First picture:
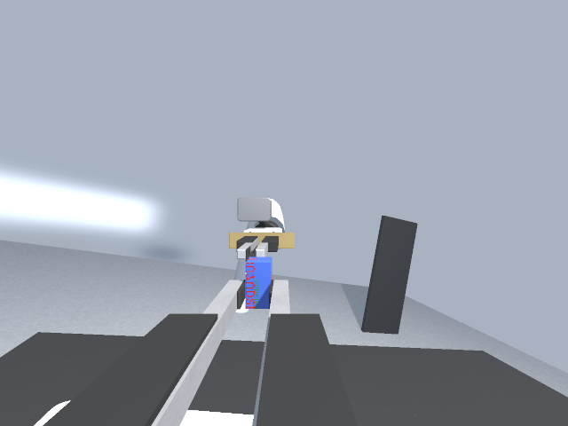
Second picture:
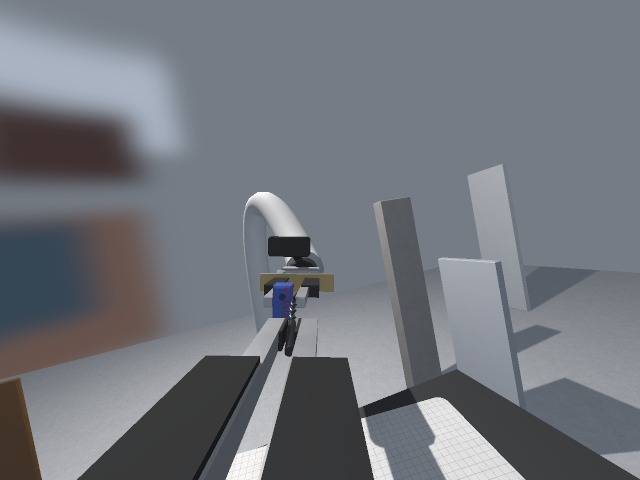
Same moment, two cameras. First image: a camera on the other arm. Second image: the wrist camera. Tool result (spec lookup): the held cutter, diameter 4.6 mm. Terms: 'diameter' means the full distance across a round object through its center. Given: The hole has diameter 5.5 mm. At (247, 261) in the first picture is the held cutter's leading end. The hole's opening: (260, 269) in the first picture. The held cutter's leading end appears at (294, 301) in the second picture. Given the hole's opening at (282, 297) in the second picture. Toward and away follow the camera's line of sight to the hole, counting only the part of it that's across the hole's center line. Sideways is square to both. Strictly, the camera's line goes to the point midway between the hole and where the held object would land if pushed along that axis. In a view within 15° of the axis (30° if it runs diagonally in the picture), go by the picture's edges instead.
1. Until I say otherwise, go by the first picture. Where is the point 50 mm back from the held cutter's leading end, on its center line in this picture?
(251, 254)
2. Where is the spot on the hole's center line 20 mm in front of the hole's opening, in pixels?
(263, 262)
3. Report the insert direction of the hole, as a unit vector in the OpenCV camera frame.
[0.00, 0.00, -1.00]
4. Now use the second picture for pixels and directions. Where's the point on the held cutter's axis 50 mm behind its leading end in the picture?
(291, 331)
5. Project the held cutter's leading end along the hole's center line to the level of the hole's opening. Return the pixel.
(296, 295)
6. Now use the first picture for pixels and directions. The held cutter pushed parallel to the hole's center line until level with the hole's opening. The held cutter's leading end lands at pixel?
(243, 267)
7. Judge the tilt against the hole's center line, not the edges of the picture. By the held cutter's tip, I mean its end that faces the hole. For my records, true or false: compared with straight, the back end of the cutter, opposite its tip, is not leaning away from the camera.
False
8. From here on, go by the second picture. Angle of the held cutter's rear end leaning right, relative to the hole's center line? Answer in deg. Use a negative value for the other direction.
5
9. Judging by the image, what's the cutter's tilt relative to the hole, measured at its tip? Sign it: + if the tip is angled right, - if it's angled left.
-5°
